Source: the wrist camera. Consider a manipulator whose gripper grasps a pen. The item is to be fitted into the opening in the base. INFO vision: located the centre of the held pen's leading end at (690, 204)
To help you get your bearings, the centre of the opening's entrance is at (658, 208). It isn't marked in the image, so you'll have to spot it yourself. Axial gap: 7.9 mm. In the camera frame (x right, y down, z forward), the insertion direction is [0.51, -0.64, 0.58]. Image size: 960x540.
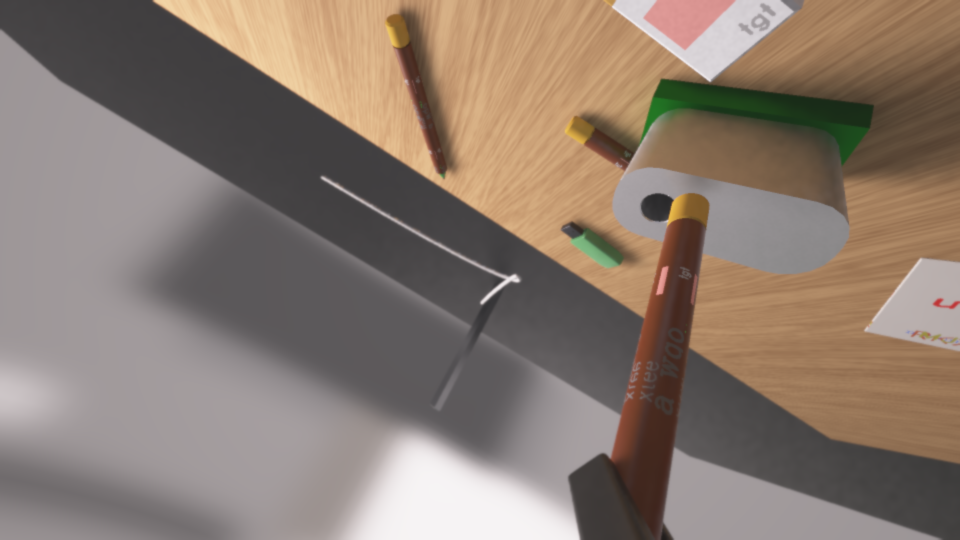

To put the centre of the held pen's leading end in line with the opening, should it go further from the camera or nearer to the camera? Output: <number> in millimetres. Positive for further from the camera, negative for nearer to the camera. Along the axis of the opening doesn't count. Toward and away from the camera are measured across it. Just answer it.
+9

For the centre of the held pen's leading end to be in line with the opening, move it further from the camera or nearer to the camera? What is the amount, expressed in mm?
Further, 9 mm

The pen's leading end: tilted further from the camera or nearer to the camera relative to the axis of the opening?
Nearer

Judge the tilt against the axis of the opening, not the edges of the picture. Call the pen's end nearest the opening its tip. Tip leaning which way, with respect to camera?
Toward the camera.

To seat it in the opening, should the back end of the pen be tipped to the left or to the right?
left

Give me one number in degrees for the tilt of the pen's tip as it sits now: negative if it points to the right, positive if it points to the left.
+4°
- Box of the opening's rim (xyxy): [640, 194, 676, 222]
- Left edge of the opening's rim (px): (641, 204)
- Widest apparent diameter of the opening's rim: 36 px
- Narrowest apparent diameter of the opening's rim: 28 px
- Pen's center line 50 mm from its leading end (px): (662, 347)
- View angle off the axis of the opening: 34°
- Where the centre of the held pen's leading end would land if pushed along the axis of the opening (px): (695, 190)
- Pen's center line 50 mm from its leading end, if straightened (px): (649, 332)
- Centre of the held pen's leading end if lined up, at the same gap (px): (652, 222)
